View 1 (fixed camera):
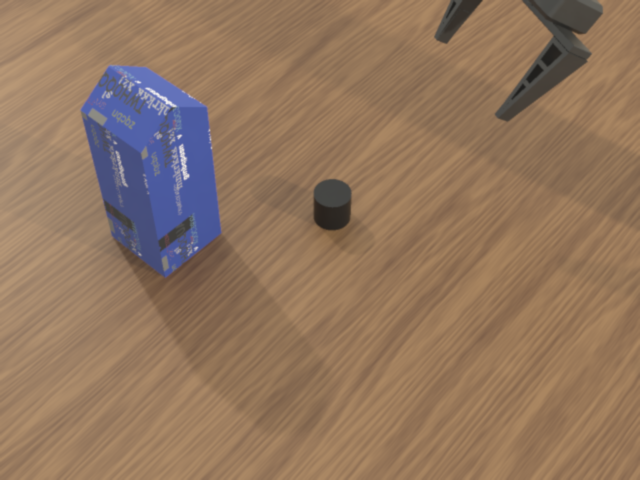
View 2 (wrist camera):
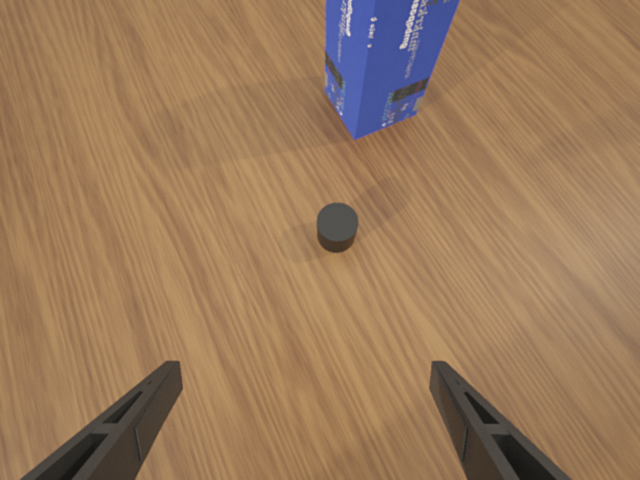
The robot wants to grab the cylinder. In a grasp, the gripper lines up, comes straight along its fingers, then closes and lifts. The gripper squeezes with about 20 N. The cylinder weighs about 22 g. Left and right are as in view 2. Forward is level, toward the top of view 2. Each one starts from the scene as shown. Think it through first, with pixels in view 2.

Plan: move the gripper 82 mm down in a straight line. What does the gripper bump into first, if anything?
Path of the gripper's tip: (305, 374) to (311, 369)
Height above the table: 136 mm to 55 mm
Nothing is in the way.
Answer: Nothing

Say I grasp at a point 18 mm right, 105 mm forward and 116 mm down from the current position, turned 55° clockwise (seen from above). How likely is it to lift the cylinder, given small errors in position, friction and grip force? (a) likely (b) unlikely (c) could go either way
Open fingertips: (303, 184) and (371, 273)
Their height above the table: 20 mm
Way in: clear.
The fingers overlap it by 16 mm from their tips.
Width at the pads: 32 mm
Once gripped, the pads press on it head-on.
Weight: about 22 g
Center of mass: (336, 228)
The pads can hold that.
Answer: a

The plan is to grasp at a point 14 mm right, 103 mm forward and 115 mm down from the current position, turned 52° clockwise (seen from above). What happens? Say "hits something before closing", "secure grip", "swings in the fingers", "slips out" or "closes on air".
Open fingertips: (297, 187) and (370, 274)
Their height above the table: 22 mm
Way in: clear.
The fingers overlap it by 13 mm from their tips.
Width at the pads: 31 mm
Once gripped, the pads press on it head-on.
Weight: about 22 g
Center of mass: (336, 228)
The pads can hold that.
Answer: secure grip
